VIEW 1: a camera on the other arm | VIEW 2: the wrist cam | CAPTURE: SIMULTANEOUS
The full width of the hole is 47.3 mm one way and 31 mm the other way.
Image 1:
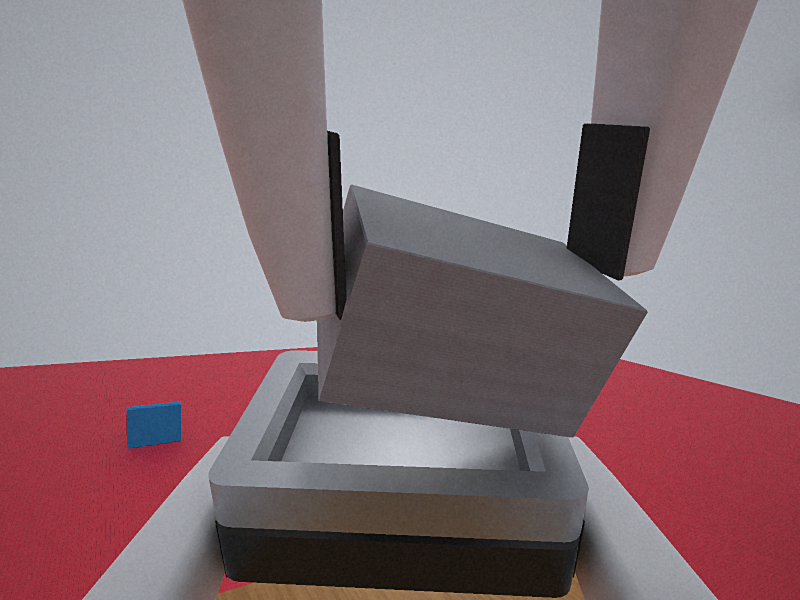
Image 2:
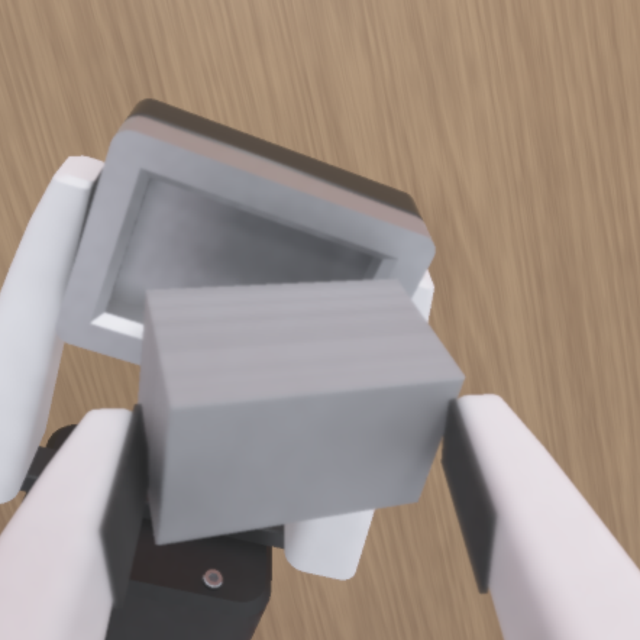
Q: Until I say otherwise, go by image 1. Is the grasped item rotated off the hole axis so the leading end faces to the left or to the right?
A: Left
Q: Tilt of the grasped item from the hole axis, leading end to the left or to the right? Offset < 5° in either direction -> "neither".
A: Left
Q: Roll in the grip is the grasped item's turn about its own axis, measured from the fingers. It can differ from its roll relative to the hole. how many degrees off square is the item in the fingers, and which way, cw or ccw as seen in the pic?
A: 11° cw
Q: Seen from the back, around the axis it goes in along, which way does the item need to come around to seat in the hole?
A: Clockwise
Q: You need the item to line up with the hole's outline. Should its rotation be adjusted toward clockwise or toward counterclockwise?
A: It should be adjusted toward clockwise.
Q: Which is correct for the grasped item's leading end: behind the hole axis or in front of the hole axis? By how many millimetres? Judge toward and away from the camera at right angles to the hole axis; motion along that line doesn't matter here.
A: In front, 4 mm
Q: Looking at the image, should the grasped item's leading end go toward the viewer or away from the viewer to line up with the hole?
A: Away
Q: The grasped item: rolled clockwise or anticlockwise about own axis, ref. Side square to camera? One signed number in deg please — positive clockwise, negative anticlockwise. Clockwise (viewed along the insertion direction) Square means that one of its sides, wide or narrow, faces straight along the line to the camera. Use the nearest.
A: -25
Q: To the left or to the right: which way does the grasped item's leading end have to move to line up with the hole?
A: Left
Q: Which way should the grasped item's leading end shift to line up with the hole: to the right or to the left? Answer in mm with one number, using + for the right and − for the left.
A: -7
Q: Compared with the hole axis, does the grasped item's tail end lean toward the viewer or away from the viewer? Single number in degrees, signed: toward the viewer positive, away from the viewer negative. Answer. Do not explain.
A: 2
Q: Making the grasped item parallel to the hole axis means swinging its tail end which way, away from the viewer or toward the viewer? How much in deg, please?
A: Away, 2°
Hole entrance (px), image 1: (401, 407)
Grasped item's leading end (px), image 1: (435, 369)
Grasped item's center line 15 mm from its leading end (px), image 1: (463, 301)
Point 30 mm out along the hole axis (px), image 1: (401, 269)
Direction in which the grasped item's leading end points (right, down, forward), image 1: [-0.30, 0.86, 0.40]
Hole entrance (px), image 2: (241, 291)
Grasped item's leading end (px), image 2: (266, 348)
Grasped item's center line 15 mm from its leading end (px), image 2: (290, 407)
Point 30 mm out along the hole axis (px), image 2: (233, 386)
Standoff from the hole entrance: 11 mm
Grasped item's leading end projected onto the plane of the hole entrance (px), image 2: (267, 315)
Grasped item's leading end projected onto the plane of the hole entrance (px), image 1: (433, 418)
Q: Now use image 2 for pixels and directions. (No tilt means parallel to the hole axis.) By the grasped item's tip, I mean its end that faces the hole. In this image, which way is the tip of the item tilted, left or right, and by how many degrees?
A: Left, 16 degrees
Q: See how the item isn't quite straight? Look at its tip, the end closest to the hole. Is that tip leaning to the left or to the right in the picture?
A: Left
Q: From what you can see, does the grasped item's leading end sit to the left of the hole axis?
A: No
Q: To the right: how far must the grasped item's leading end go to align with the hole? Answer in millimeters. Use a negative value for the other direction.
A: -5
